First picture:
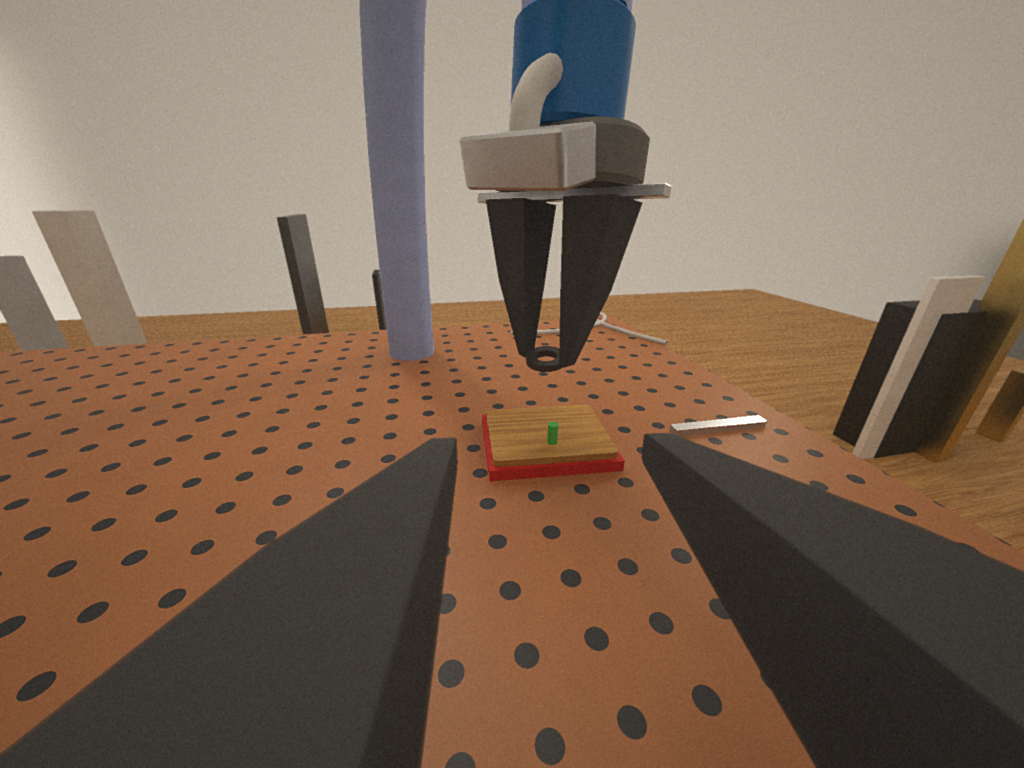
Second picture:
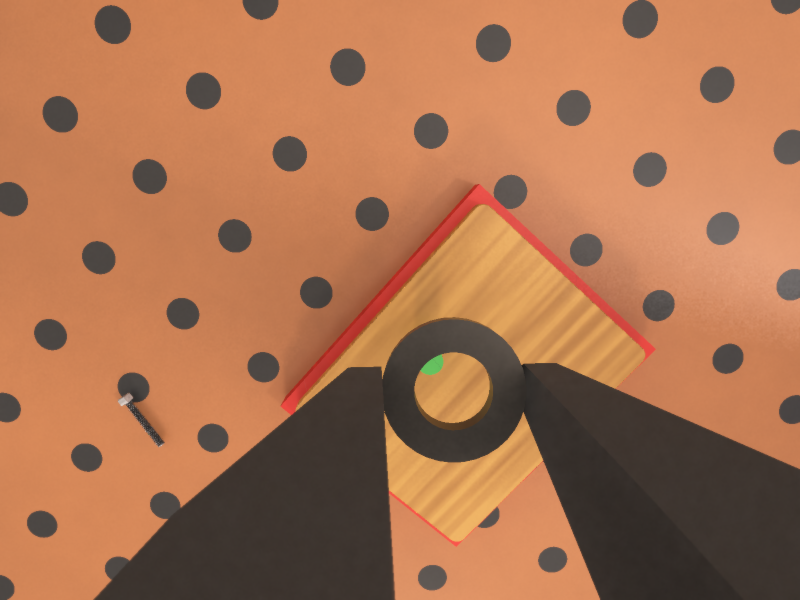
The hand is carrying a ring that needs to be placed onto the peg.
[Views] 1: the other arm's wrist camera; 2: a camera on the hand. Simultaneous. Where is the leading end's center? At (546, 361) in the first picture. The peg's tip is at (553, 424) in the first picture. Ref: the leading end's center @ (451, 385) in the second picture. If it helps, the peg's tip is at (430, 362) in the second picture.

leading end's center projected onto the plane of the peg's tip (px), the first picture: (542, 430)
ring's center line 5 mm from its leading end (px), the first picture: (546, 355)
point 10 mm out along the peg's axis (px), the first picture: (553, 412)
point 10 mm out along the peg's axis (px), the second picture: (432, 373)
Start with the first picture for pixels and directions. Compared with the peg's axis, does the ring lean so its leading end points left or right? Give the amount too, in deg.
right, 3°
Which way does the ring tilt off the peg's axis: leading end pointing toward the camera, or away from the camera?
away
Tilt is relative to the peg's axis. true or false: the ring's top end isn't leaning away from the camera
true
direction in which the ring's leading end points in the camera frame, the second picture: [0.03, -0.06, 1.00]
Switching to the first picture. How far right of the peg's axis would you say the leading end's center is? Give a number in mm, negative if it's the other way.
-7.6
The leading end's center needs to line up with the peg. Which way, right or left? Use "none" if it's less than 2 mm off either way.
right
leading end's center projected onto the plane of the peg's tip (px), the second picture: (432, 321)
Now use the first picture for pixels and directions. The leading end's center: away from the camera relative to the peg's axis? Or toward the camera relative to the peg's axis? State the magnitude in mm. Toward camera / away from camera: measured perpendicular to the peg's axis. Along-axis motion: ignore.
toward, 10.3 mm
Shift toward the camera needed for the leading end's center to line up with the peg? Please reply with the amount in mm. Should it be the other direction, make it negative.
-10.3
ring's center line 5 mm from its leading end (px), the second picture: (453, 391)
